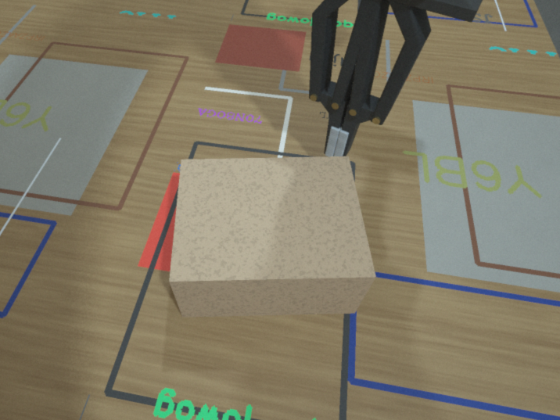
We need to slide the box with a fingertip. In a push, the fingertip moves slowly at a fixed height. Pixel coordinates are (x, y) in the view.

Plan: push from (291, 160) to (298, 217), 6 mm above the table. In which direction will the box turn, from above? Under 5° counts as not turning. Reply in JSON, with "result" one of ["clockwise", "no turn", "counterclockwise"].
{"result": "clockwise"}
